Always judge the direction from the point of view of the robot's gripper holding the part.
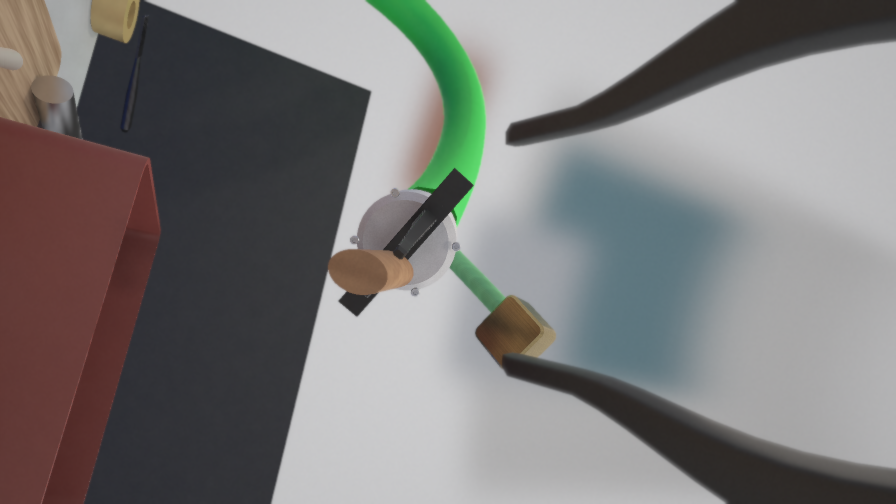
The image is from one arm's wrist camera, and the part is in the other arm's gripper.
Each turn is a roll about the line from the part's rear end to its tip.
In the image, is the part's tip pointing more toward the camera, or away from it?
Toward
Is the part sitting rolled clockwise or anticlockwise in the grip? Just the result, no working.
Clockwise
